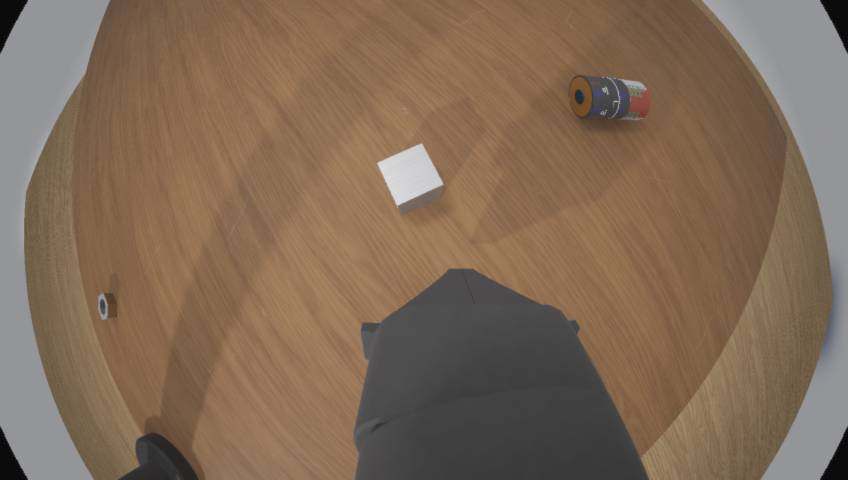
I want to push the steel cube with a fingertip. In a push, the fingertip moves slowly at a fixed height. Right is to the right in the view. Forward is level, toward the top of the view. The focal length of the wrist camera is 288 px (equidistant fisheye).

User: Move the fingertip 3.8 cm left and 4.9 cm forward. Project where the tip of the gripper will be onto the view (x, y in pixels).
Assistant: [393, 187]

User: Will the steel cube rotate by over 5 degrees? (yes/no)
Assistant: yes
